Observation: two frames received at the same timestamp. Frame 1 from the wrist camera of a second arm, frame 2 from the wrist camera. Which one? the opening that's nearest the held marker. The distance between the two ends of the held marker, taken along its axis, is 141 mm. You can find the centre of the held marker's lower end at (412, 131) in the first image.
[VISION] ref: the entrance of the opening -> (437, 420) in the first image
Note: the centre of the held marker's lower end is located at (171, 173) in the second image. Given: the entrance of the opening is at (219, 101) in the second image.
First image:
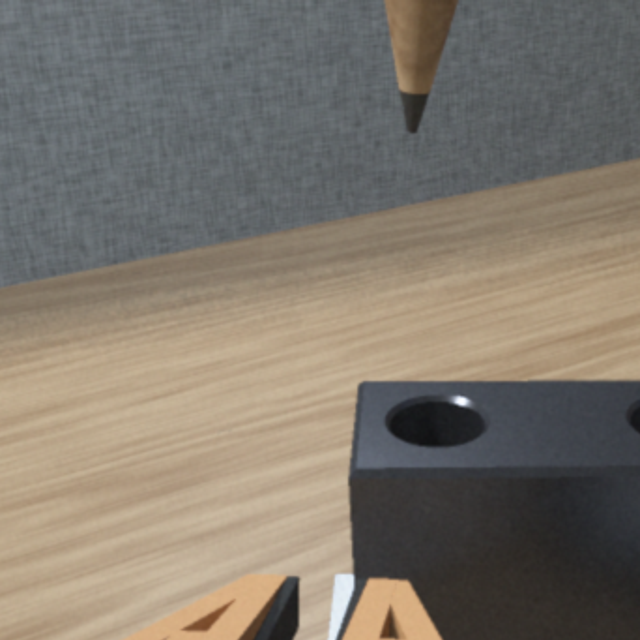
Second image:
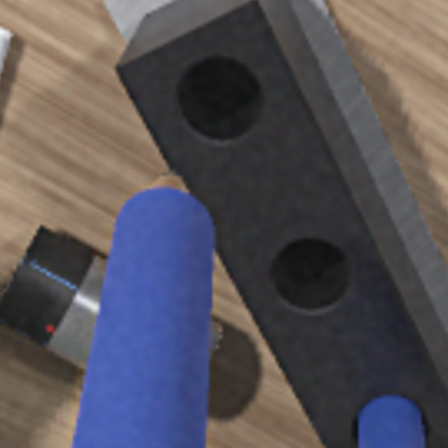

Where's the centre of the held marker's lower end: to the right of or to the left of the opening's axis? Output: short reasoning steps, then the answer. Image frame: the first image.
Leading end at (412, 131), opening at (437, 420)
Gap along the axis ≈ 48.4 mm
Pushed straight in, it lands at (416, 429)
Its miss has a component of 21.4 px to the left
Scale that way ≈ 6.11 px/mm
Offset = 21.4 / 6.11 = 3.5 mm
Answer: Left
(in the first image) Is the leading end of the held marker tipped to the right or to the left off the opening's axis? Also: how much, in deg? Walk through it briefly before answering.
Leading end at (412, 131)
10 mm back along its center line: (417, 57)
If it were straight, that would be at (411, 57)
The difference has a component of 6.0 px to the right
At about 7.39 px/mm, that's 6.0 / 7.39 = 0.8 mm
Its rear end leans asin(0.8 / 10) = 5° that way, so its leading end points to the left
Answer: Left, 5°
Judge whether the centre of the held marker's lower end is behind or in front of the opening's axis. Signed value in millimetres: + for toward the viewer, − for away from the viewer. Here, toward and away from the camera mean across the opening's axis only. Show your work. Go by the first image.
The first image: leading end at (412, 131), opening at (437, 420)
The second image: leading end at (171, 173), opening at (219, 101)
Let g be the gap along the axis, d the offset away from the first image's camera, and s the offset to the right in the first image
s ≈ -3.5 mm
In the first image it looks 40.4 mm out along the axis: 0.87 g + 0.5 d + 0.01 s = 40.4
In the second image it looks 12.8 mm out along the axis: 0.28 g - 0.65 d + 0.71 s = 12.8
Solving: g = 48.1 mm, d = -2.8 mm
Answer: 2.8
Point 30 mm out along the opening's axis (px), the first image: (437, 248)
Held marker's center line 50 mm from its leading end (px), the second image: (154, 324)
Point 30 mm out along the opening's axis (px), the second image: (207, 149)
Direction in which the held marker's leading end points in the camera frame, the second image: [-0.06, -0.57, 0.82]
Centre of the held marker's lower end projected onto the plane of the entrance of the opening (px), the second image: (198, 91)
